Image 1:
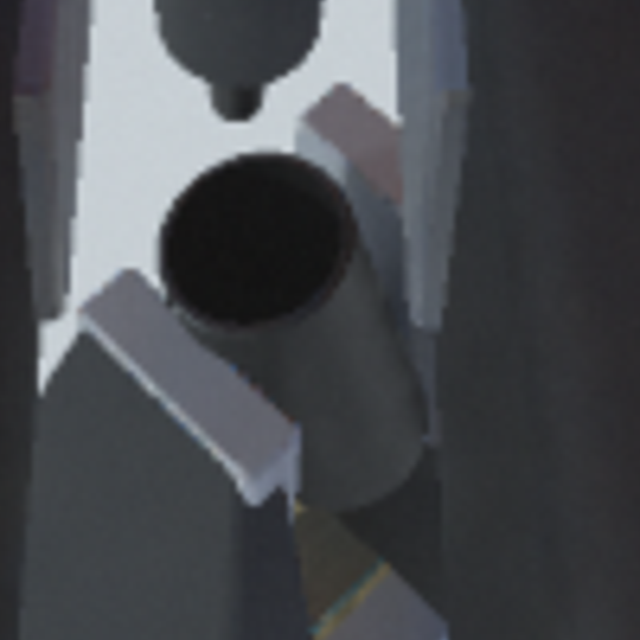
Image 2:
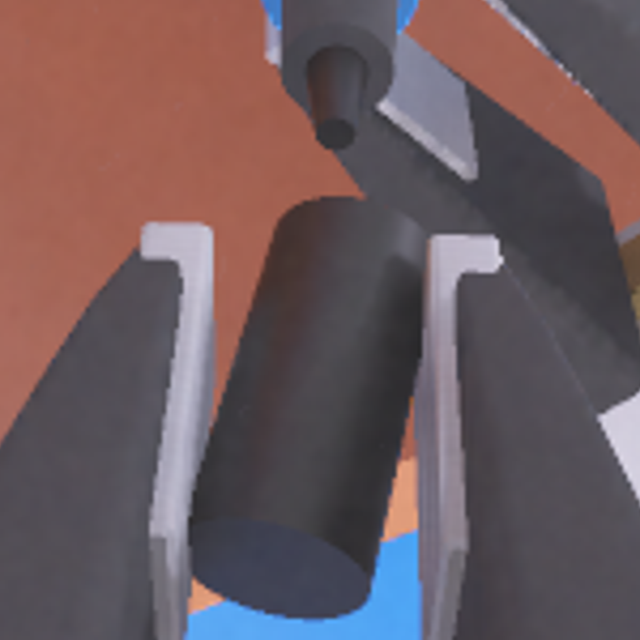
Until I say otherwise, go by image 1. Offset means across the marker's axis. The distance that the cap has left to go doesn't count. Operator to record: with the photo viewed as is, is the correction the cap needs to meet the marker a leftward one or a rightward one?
Leftward

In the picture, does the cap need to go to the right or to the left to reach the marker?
It needs to go to the left.

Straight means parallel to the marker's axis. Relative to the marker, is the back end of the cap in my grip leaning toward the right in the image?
Yes

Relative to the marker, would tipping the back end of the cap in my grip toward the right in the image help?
No

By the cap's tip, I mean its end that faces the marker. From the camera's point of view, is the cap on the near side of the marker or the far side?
The near side.

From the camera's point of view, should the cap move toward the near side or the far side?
Toward the far side.

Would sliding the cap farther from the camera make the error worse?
No
